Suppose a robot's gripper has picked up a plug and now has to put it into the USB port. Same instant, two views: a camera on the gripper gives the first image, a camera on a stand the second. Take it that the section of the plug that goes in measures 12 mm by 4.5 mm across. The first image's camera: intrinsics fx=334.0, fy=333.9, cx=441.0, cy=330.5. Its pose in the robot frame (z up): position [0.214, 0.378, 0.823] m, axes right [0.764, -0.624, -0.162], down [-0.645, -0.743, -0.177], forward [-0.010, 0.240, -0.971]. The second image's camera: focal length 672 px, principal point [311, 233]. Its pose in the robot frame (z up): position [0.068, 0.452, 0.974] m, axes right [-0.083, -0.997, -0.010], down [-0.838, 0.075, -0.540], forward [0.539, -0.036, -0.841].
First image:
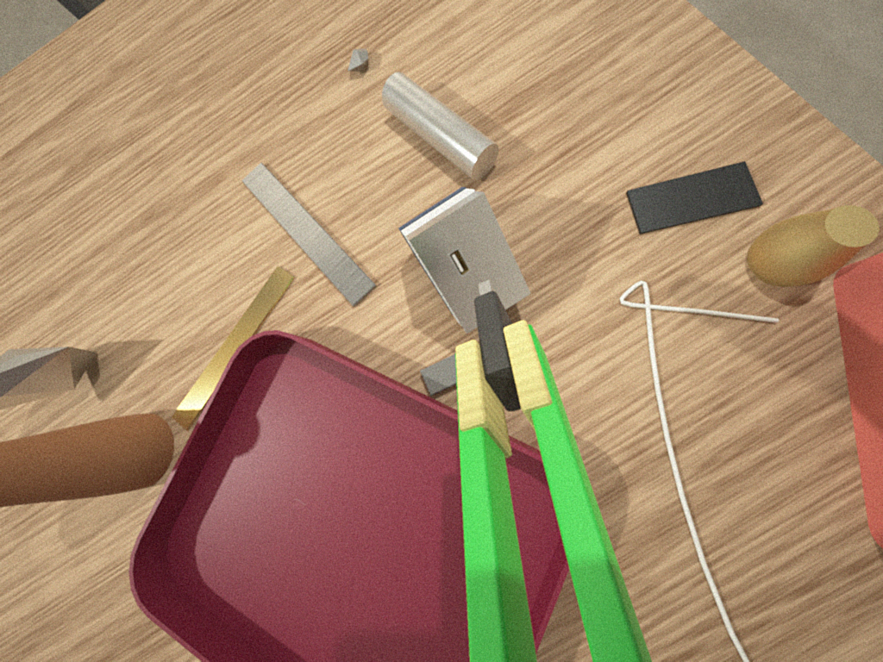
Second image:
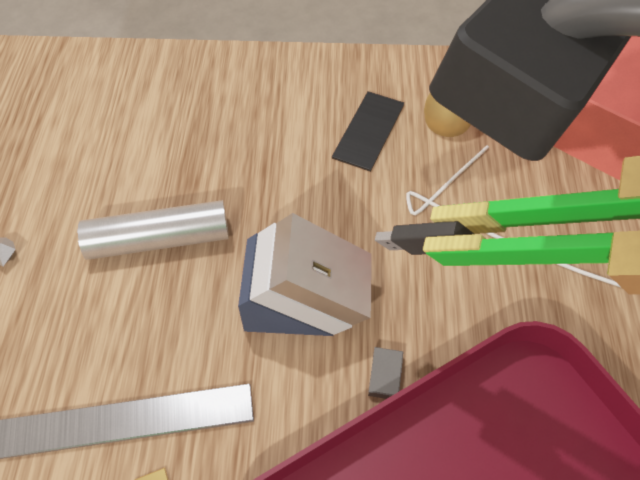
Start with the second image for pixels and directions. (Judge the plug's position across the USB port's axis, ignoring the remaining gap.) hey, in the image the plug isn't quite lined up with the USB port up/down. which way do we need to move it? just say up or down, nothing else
up
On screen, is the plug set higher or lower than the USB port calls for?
lower
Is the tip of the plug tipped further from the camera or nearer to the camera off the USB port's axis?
further
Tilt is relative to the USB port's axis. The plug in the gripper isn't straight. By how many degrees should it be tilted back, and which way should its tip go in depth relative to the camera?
6°, tip toward the camera
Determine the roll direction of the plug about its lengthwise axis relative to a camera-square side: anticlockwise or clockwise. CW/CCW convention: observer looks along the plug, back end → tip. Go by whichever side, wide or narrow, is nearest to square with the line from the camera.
clockwise
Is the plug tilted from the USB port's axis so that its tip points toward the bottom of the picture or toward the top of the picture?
up
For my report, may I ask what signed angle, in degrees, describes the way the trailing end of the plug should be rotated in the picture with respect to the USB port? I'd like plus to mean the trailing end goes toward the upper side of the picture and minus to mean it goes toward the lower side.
+18°
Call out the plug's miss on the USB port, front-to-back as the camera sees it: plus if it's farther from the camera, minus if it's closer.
+1.1 mm
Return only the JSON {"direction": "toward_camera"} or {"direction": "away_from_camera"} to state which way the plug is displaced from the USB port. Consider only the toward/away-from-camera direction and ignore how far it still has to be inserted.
{"direction": "away_from_camera"}
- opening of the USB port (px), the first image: [459, 262]
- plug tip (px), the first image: [490, 293]
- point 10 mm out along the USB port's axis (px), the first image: [465, 267]
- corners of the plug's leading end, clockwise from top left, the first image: [477, 284], [489, 279], [501, 302], [490, 307]
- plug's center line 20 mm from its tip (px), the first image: [497, 327]
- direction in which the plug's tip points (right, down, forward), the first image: [0.00, -0.64, 0.77]
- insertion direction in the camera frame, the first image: [-0.21, -0.41, 0.89]
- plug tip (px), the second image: [383, 241]
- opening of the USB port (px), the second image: [321, 269]
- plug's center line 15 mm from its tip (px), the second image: [407, 240]
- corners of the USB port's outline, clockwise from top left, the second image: [313, 260], [330, 269], [330, 277], [312, 269]
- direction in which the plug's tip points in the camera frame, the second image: [-0.69, 0.05, 0.72]
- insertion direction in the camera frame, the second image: [-0.64, 0.38, 0.67]
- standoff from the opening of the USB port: 42.5 mm
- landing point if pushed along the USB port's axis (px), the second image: [324, 271]
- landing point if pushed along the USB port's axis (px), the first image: [460, 266]
